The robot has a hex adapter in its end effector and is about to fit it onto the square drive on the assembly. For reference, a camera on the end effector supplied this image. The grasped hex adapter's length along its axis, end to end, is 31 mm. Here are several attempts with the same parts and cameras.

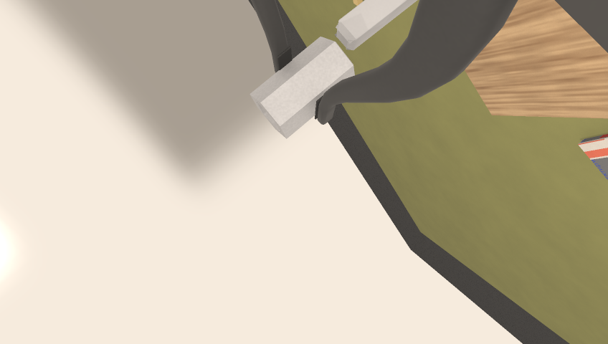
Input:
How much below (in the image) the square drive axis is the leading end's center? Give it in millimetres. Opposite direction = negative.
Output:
4.6
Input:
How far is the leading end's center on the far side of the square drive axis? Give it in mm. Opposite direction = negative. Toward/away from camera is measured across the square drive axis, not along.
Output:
-7.4
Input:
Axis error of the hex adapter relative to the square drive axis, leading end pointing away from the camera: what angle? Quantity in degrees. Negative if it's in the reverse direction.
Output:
1
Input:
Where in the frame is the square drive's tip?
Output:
[341, 38]
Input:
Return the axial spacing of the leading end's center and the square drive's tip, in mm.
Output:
7.4 mm

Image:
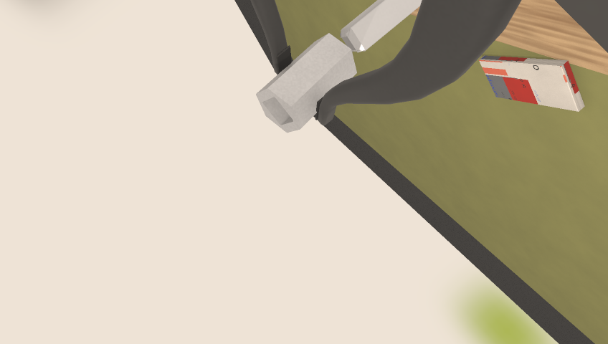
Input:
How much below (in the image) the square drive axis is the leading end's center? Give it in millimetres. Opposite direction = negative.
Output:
0.7
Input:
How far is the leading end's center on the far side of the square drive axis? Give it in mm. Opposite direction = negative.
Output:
1.2
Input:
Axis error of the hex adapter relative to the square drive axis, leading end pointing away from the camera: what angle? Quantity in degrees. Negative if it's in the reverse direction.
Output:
19
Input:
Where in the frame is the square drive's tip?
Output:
[348, 43]
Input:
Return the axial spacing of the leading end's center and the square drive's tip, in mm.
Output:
5.9 mm

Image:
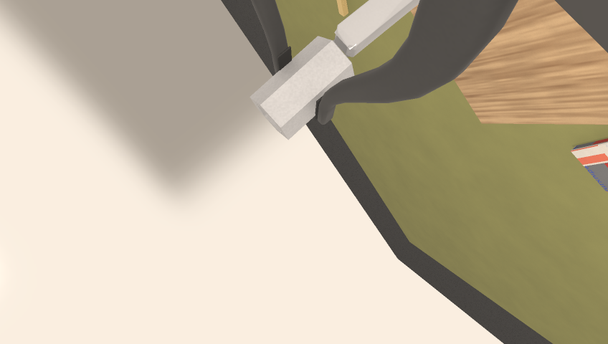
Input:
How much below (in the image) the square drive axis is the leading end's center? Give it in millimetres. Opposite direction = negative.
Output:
2.3
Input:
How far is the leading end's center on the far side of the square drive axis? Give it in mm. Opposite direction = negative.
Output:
2.5
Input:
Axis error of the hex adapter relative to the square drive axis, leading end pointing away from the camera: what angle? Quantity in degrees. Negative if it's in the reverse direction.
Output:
-3
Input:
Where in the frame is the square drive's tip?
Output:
[341, 45]
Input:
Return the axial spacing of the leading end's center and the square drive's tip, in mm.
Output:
2.7 mm

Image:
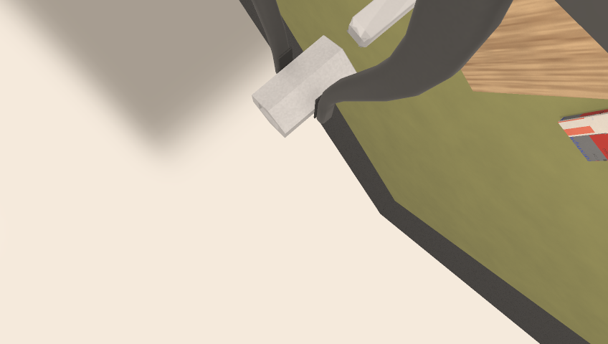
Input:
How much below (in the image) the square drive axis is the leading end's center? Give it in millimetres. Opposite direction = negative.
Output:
2.2
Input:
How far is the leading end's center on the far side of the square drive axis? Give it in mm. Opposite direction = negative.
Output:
-1.0
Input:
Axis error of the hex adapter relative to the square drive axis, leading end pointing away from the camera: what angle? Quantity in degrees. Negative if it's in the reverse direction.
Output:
0
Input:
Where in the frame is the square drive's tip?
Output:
[355, 36]
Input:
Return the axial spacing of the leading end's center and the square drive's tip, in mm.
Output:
9.7 mm
